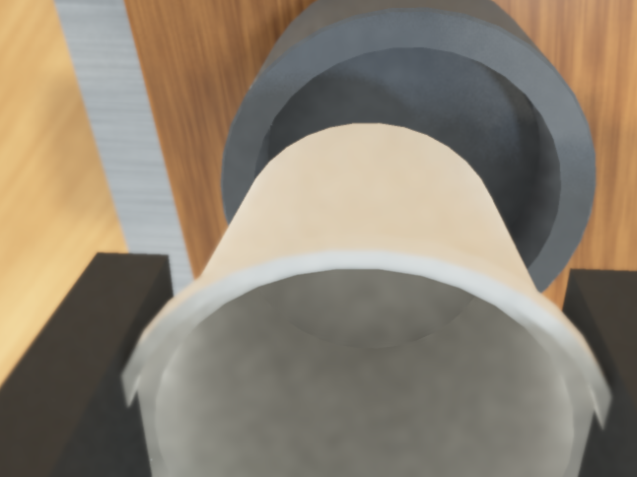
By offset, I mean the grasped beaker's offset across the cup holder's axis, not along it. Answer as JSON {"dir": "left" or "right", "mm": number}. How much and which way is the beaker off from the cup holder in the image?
{"dir": "left", "mm": 5}
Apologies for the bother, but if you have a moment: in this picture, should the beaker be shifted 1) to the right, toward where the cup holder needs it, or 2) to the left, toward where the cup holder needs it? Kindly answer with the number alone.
1
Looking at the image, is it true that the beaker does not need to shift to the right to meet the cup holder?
No
